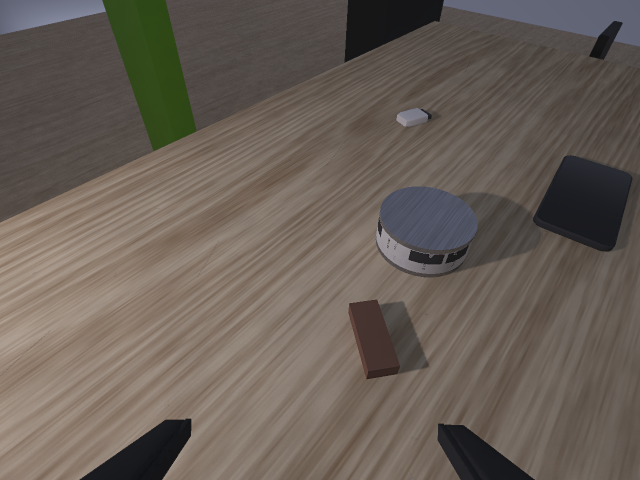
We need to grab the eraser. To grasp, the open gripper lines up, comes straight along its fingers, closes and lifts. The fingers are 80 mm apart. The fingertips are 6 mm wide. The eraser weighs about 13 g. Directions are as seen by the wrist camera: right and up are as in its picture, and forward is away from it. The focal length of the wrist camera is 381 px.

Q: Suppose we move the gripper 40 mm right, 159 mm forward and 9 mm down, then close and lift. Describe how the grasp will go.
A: It's held firmly, and lifts cleanly.
